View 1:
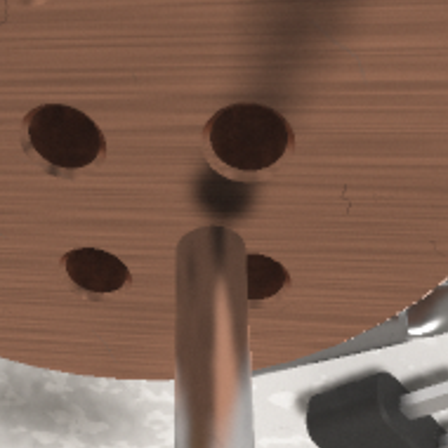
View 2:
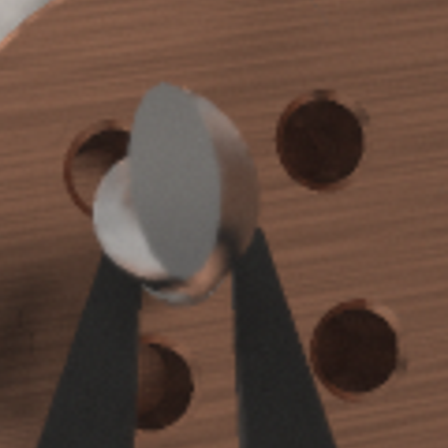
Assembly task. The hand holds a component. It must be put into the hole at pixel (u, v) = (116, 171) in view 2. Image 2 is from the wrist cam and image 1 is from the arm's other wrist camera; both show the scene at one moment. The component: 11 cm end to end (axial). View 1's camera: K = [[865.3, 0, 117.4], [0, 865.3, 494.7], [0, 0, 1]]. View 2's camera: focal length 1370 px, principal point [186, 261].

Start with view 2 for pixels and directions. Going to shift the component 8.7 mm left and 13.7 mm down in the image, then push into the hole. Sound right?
Not yet. That move goes the wrong way. Swing the component's rear end 9° right, pivoting on its leading end. Move the component 8.7 mm left and 13.7 mm up in the image. Then push it straight in.
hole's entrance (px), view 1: [251, 282]
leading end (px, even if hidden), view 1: [210, 246]
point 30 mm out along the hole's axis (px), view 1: [230, 405]
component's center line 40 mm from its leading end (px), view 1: [214, 433]
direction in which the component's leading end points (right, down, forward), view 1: [0.04, -0.88, 0.47]
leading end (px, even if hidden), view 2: [181, 263]
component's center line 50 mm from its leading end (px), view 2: [179, 241]
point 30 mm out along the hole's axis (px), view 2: [143, 147]
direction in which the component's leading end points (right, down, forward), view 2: [0.00, 0.05, 1.00]
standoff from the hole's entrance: 6.0 mm
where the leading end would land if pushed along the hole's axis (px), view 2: [174, 265]
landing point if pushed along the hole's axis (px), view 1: [215, 223]

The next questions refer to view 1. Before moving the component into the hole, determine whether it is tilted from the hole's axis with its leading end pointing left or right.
left
